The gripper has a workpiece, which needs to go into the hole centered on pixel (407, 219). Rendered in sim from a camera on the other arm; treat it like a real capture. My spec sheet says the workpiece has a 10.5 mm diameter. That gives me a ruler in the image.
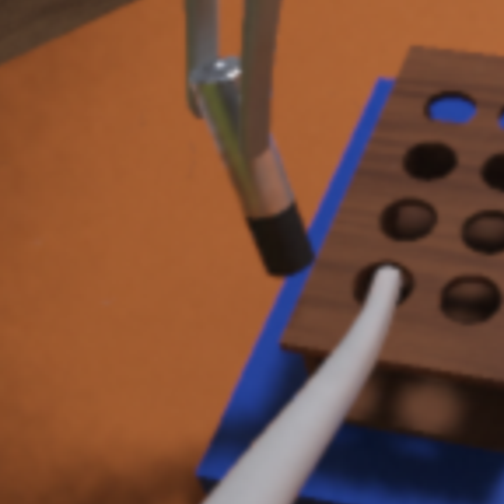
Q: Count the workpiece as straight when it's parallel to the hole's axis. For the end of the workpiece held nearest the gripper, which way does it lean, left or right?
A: left
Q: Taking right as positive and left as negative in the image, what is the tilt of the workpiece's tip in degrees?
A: 5°
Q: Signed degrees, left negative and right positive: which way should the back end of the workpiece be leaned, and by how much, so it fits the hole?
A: +5°
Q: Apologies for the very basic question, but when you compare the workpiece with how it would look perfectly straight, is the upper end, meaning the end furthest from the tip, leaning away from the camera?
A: Yes
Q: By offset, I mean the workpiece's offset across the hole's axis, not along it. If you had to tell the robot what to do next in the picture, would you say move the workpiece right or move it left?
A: I'd say move it right.
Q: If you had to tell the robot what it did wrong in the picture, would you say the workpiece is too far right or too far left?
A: I'd say it's too far left.
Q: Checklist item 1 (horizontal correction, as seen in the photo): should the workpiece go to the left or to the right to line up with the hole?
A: Right
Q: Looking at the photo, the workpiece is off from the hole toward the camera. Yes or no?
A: Yes
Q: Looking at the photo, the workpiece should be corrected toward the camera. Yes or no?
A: No
